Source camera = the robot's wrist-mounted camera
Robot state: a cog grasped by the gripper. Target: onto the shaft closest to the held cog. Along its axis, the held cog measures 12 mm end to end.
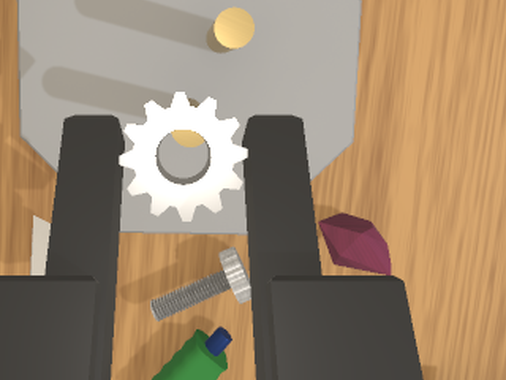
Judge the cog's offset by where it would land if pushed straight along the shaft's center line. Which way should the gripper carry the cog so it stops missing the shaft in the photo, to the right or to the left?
It should carry it to the right.
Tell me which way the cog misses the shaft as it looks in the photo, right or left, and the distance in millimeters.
Left, 2 millimeters
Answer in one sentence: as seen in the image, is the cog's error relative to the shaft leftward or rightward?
Its error is leftward.
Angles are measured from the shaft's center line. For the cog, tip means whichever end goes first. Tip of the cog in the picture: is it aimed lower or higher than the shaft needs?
lower
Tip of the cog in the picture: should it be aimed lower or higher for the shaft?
higher
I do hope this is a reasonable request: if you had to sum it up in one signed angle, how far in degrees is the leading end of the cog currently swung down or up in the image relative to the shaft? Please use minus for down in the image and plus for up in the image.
-7°
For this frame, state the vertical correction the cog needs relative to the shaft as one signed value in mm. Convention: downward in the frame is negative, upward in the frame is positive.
+3 mm
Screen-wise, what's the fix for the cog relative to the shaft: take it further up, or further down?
Take it further up on the screen.
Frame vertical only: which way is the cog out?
Toward the bottom
